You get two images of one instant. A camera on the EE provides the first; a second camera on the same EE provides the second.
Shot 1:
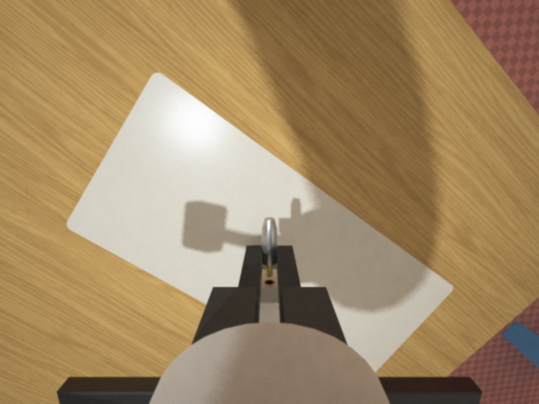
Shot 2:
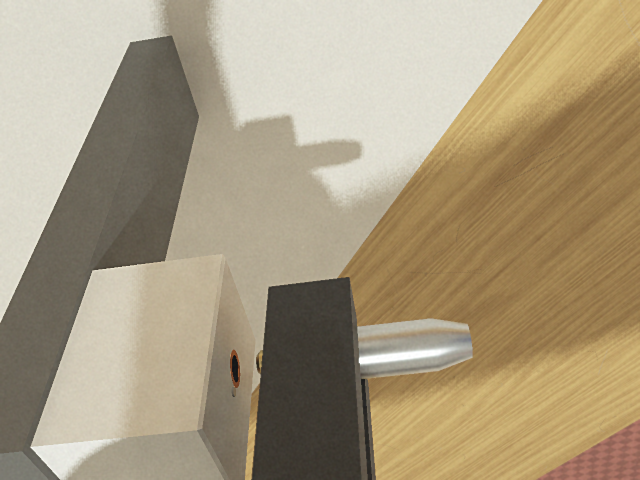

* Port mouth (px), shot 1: (269, 282)
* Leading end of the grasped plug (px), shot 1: (269, 275)
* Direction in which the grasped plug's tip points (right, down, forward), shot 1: [0.00, 0.97, 0.25]
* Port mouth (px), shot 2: (235, 368)
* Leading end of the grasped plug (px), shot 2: (258, 363)
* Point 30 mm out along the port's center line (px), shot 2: (378, 353)
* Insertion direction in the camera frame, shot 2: [-0.99, 0.13, 0.10]
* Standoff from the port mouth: 5 mm
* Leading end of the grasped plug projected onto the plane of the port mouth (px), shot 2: (235, 366)
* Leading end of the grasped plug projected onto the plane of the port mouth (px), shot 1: (269, 281)
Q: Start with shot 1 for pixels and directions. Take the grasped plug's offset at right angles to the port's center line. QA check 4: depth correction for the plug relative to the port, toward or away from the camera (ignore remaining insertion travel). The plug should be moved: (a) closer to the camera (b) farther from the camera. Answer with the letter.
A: a
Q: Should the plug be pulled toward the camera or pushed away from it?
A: pulled
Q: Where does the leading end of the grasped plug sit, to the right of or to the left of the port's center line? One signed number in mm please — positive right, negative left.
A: 0
